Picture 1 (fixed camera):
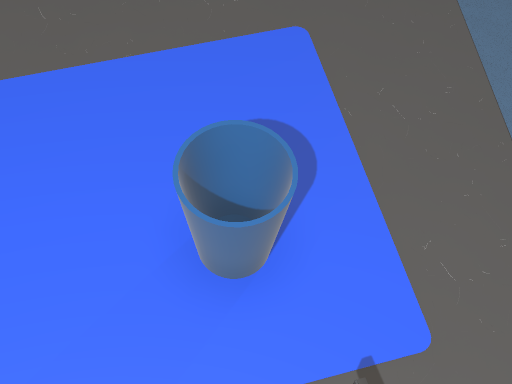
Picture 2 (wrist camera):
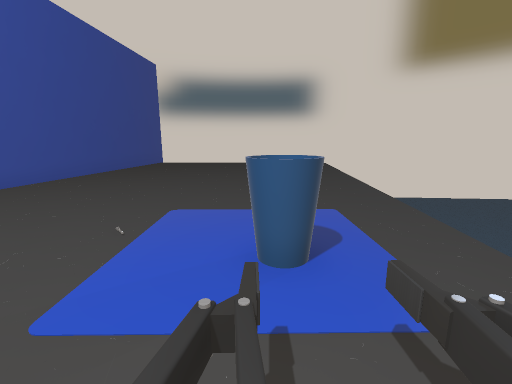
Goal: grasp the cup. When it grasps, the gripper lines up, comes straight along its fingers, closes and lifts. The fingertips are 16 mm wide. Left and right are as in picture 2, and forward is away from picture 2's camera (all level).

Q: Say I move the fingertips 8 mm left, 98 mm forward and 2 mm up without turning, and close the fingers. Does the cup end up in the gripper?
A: No

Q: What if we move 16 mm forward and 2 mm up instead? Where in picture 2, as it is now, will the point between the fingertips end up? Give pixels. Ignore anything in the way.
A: (316, 258)
